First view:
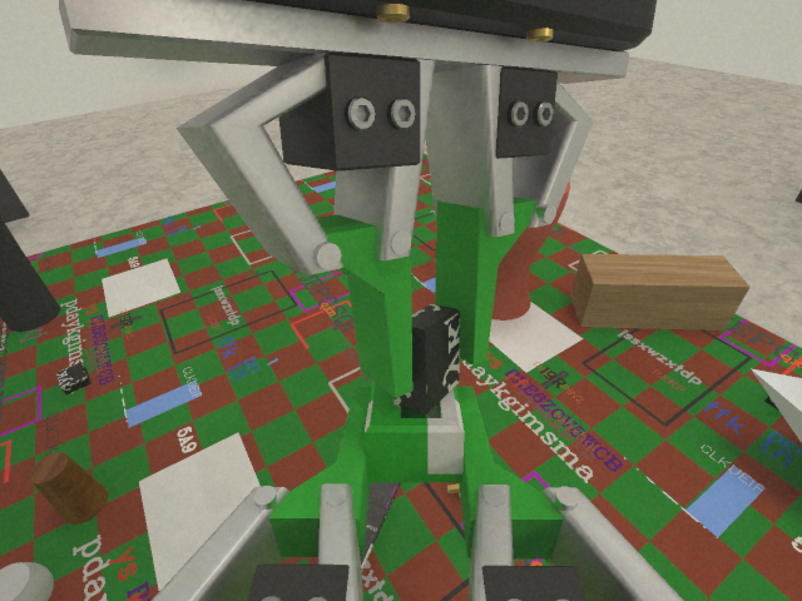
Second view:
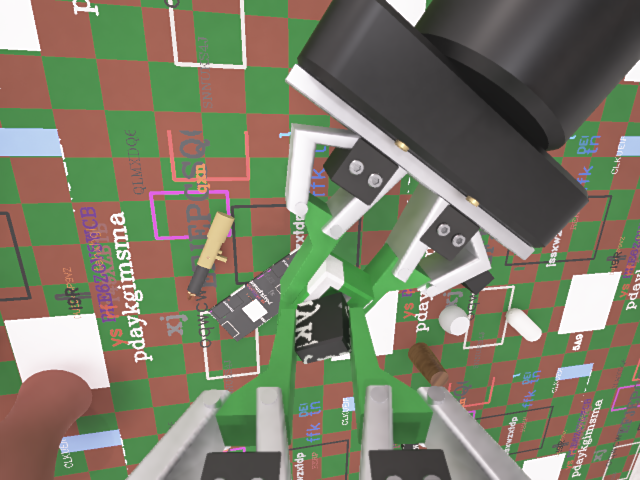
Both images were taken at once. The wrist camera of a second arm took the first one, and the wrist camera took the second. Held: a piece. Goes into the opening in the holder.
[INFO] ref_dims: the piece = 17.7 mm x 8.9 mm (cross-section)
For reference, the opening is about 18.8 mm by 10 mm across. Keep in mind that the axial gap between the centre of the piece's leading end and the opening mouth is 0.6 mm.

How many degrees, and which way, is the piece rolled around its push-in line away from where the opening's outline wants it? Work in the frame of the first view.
32° clockwise.

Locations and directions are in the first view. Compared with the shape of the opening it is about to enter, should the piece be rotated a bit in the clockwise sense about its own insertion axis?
No

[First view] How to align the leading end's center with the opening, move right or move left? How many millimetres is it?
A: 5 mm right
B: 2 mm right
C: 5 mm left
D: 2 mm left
D

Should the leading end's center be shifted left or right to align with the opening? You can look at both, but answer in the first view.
Left

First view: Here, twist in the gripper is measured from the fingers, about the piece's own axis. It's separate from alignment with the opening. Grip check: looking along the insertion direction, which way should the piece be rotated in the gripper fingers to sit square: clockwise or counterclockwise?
Clockwise

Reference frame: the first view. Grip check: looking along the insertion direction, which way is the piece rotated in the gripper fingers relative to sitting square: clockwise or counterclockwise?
Counterclockwise

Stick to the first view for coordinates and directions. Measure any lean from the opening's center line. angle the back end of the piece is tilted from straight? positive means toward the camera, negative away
-3°

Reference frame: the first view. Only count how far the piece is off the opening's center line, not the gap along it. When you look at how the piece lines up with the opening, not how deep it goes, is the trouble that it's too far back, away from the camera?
No
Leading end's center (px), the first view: (428, 395)
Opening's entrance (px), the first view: (420, 395)
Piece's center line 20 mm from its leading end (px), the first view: (427, 323)
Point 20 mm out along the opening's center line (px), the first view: (420, 325)
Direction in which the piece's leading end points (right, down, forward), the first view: [0.02, 0.95, 0.32]
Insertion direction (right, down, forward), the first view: [0.02, 0.93, 0.37]
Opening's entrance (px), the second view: (326, 307)
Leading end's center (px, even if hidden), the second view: (323, 304)
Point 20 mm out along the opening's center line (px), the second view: (327, 348)
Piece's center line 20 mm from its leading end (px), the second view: (322, 347)
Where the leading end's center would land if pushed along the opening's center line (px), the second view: (323, 303)
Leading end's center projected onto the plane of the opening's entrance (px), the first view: (428, 397)

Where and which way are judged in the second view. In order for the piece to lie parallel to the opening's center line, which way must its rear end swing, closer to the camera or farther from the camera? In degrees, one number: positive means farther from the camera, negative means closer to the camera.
-2

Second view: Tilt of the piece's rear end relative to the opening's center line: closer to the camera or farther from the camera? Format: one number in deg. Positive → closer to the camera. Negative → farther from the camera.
-2
